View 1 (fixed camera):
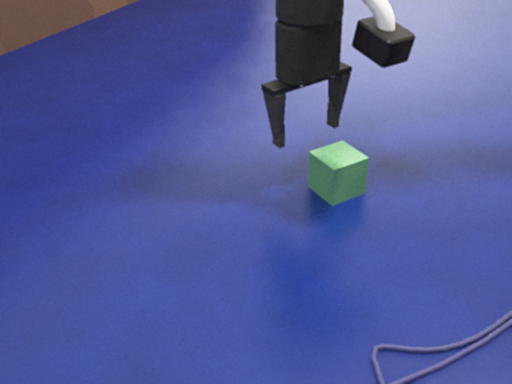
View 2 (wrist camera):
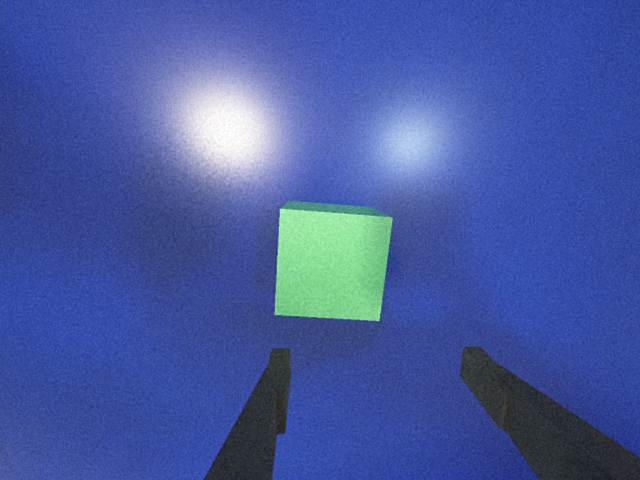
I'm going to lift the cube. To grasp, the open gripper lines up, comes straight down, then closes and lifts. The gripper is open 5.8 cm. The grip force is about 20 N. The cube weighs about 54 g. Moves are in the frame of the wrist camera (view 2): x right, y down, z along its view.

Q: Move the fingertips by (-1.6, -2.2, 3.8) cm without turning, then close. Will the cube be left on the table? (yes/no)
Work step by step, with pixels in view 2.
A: Open fingertips: (264, 281) and (388, 281)
Their height above the table: 1.0 cm
Way in: clear.
The fingers overlap it by 2.9 cm from their tips.
Width at the pads: 3.9 cm
Once gripped, the pads press on it head-on.
Weight: about 54 g
Center of mass: (328, 253), 1.8 cm horizontally from the middle of where it's gripped
The pads can hold that.
Answer: no

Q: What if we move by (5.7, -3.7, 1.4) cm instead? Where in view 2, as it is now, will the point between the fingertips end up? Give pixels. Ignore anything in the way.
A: (516, 250)

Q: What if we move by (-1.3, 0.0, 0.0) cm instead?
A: (336, 362)

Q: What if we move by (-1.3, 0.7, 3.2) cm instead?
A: (333, 348)

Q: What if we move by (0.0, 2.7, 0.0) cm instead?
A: (376, 441)
